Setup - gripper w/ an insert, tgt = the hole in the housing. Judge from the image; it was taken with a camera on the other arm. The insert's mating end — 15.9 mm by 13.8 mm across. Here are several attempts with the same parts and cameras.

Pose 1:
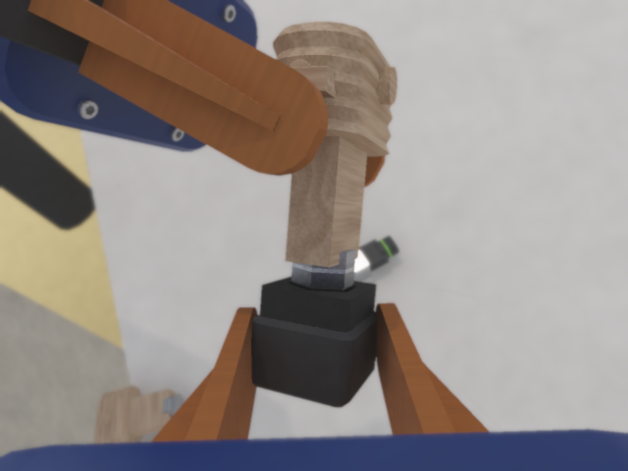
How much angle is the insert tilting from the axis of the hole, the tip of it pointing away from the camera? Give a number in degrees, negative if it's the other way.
0
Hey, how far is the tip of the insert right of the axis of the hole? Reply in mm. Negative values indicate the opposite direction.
0.0

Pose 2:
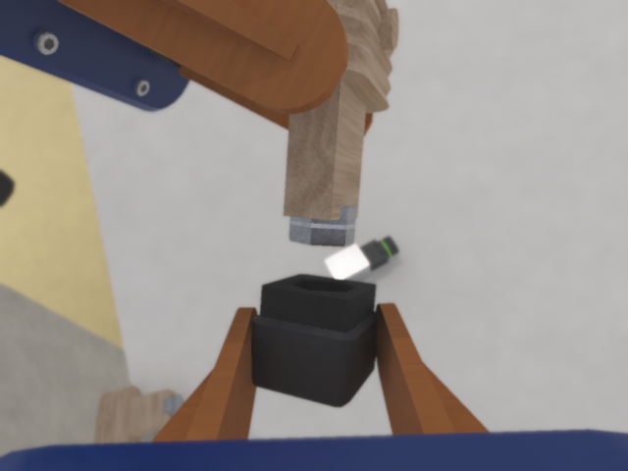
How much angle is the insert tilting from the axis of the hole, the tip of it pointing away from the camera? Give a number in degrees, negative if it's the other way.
+1
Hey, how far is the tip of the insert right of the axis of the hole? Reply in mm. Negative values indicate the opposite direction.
-1.0

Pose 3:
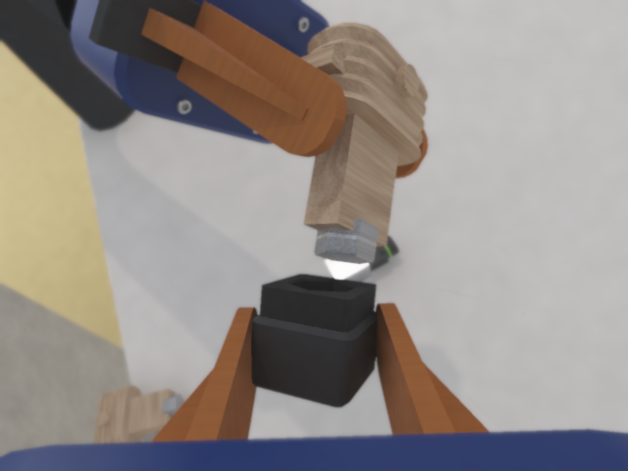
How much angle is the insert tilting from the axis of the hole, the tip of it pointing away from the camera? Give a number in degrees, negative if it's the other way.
-16
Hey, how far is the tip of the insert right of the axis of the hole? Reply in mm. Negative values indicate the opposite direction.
+4.7

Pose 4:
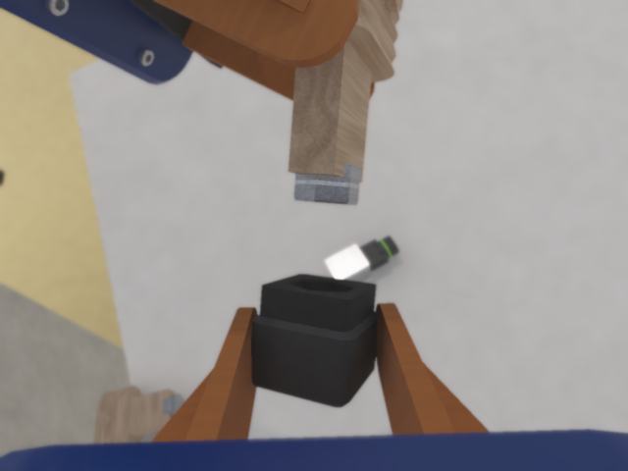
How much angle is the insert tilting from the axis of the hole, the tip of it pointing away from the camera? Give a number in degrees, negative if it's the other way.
0
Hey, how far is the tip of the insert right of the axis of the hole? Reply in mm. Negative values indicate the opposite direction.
-0.7

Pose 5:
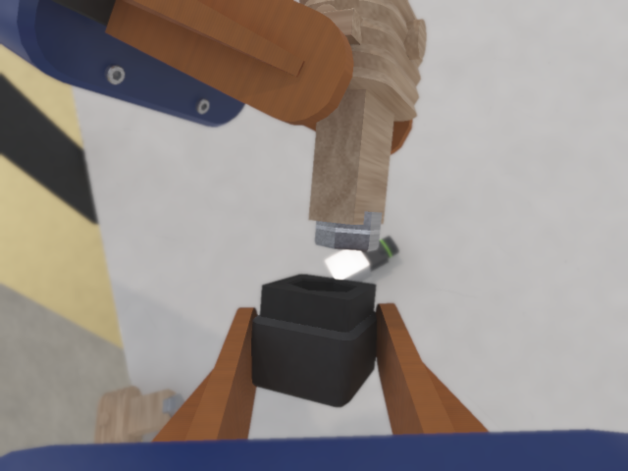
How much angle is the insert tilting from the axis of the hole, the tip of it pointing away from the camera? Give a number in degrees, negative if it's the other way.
0
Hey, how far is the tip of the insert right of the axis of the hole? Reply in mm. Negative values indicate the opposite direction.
+5.1

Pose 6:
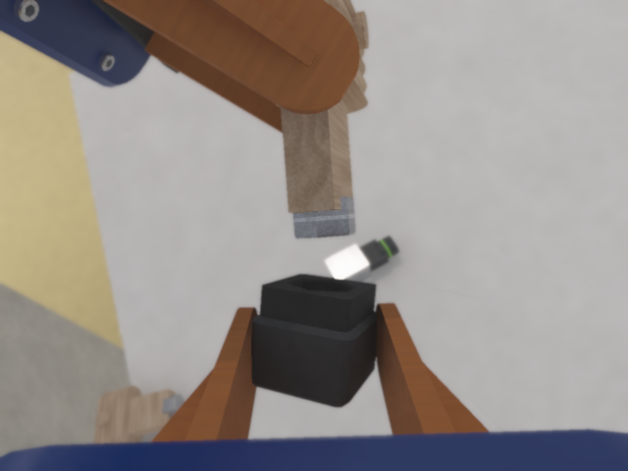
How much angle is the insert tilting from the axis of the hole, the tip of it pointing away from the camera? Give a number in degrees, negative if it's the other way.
-2
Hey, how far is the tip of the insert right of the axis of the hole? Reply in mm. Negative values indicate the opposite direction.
-0.1

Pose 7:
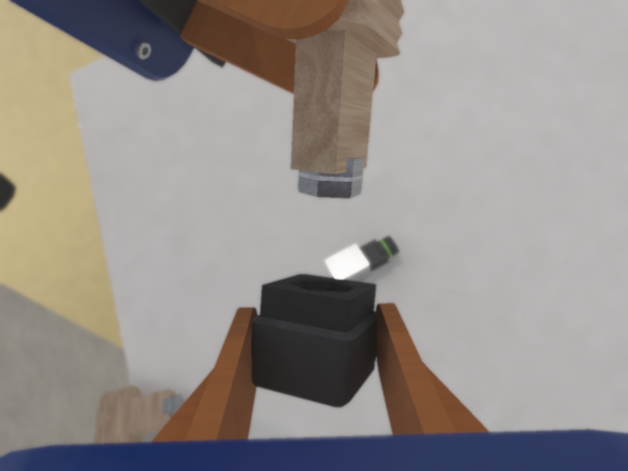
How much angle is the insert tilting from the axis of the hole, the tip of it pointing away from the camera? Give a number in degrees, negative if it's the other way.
+10
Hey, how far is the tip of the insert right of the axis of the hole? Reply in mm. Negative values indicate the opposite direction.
0.0

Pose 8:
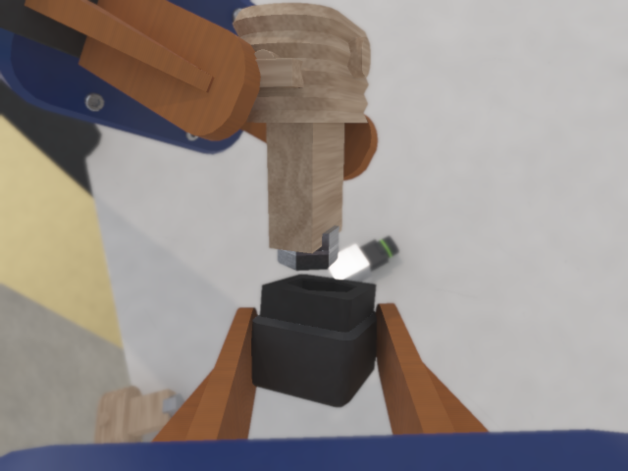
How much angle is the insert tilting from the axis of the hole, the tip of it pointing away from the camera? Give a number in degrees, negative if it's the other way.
+11
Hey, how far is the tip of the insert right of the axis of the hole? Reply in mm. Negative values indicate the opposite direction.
-4.1
